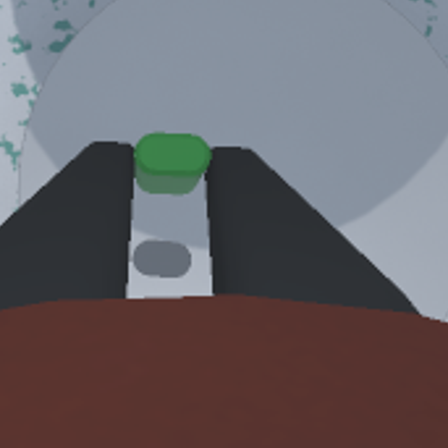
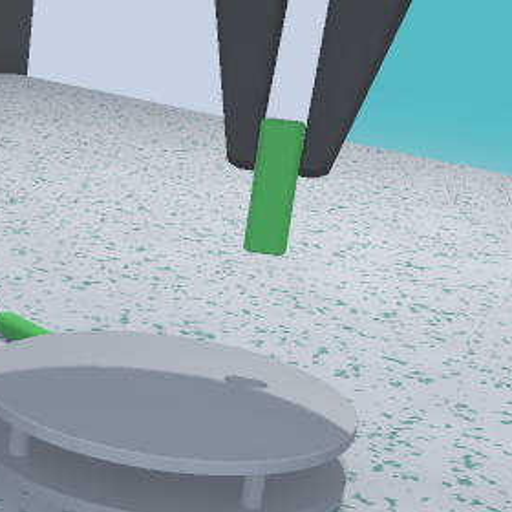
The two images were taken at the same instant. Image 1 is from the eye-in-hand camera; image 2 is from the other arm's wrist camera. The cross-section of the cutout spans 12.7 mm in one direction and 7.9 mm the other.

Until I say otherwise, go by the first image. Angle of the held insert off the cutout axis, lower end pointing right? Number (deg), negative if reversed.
-1
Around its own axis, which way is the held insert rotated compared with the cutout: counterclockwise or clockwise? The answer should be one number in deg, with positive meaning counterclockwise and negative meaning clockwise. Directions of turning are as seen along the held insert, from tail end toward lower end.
3
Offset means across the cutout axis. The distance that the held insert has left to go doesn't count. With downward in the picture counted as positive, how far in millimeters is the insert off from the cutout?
-13.7 mm
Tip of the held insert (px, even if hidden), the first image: (166, 177)
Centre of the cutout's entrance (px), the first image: (162, 259)
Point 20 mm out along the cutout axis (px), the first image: (162, 257)
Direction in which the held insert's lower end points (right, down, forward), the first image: [0.00, 0.09, 1.00]
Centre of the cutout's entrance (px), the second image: (245, 382)
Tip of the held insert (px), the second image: (264, 252)
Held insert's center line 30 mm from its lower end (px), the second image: (281, 135)
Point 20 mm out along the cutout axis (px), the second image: (257, 314)
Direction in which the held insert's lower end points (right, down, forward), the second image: [-0.10, 0.93, 0.36]
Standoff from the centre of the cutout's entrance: 4.02 cm
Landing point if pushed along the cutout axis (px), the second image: (240, 396)
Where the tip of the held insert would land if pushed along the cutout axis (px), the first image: (164, 195)
